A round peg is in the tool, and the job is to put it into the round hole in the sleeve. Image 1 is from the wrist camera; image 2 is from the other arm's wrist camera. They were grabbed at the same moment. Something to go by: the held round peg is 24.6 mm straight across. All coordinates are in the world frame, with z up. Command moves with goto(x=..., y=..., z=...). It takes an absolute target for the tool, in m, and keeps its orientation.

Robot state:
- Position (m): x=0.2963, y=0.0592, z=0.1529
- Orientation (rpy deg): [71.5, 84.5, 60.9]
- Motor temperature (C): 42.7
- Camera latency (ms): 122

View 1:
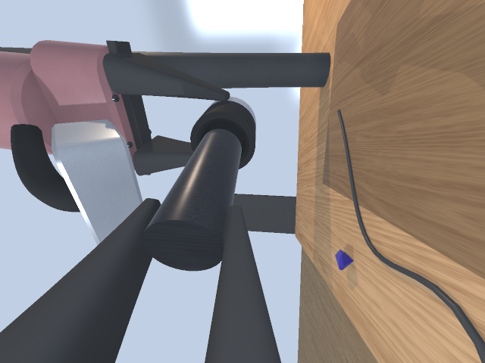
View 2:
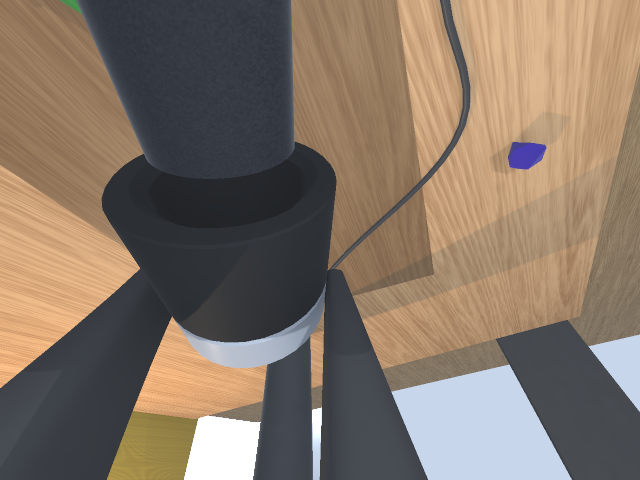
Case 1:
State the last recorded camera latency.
122 ms
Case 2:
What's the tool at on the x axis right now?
0.2963 m
